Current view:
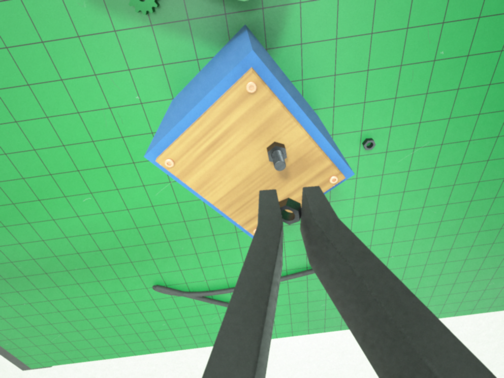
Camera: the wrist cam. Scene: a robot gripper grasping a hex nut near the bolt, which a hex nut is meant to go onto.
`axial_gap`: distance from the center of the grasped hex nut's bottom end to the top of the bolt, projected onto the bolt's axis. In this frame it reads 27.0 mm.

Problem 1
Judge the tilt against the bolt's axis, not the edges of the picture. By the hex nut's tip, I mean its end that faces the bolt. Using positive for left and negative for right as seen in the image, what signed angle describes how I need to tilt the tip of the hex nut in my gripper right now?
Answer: 22°
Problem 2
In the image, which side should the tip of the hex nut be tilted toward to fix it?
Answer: Left
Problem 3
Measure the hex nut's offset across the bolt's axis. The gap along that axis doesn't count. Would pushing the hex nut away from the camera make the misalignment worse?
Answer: Yes
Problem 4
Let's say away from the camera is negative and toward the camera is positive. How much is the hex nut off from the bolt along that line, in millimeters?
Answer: -4 mm
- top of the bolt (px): [280, 166]
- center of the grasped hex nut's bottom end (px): [290, 207]
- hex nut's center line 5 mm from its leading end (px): [287, 215]
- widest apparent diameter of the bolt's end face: 12 px
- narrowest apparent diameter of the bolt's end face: 10 px
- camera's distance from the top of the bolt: 14.2 cm
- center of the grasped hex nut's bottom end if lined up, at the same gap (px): [288, 200]
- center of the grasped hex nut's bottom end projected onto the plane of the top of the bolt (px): [281, 172]
